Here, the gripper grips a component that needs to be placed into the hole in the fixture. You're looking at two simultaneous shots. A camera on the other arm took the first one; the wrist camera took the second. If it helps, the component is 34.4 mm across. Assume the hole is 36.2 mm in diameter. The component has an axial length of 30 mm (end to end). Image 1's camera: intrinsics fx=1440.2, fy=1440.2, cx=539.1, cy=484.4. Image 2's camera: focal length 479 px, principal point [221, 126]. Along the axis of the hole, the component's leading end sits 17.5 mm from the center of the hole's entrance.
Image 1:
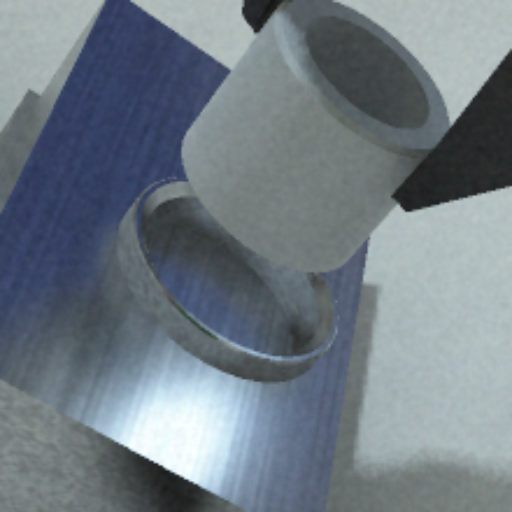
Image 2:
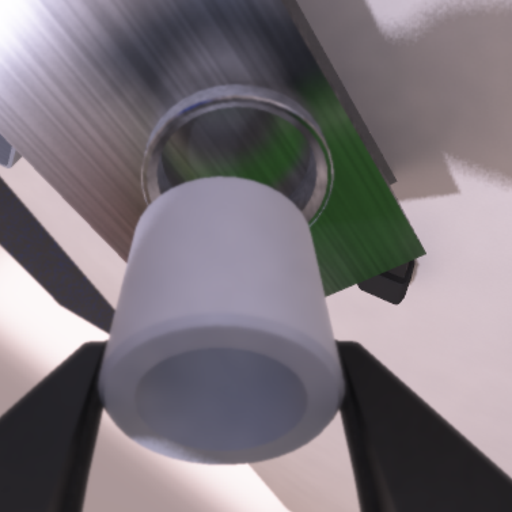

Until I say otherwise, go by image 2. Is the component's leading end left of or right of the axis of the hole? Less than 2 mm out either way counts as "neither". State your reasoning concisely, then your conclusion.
Leading end at [222, 249], hole at [237, 183]
Gap along the axis ≈ 17.5 mm
Pushed straight in, it lands at [222, 195]
Its miss has a component of 15.0 px left
Scale that way ≈ 4.45 px/mm
Offset = 15.0 / 4.45 = 3.4 mm
=> Left
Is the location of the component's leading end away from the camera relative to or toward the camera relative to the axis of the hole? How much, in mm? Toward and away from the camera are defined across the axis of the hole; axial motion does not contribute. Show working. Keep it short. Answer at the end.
Image 2: leading end at [222, 249], hole at [237, 183]
Image 1: leading end at [271, 194], hole at [241, 267]
Let g be the gap along the axis, d the offset away from image 2's camera, and s the offset to the right in image 2
s ≈ -3.4 mm
In image 2 it looks 12.6 mm out along the axis: 0.57 g + 0.82 d + 0.02 s = 12.6
In image 1 it looks 13.1 mm out along the axis: 0.82 g - 0.55 d - 0.16 s = 13.1
Solving: g = 17.5 mm, d = 3.3 mm
=> Away, 3.3 mm
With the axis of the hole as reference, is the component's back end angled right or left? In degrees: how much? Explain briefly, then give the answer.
Leading end at [222, 249]
30 mm back along its center line: [220, 402]
If it were straight, that would be at [223, 400]
The difference has a component of 2.3 px left
At about 7.19 px/mm, that's 2.3 / 7.19 = 0.3 mm
Its back end leans asin(0.3 / 30) = 1° that way, so its leading end points right
=> Left, 1 degree
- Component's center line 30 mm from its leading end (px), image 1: [368, 72]
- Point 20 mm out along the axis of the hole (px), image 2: [240, 245]
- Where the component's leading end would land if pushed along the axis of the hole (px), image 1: [218, 257]
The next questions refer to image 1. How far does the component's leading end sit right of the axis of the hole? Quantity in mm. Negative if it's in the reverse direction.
-4.1
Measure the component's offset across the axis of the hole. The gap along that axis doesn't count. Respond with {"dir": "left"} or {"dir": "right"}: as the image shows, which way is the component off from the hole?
{"dir": "left"}
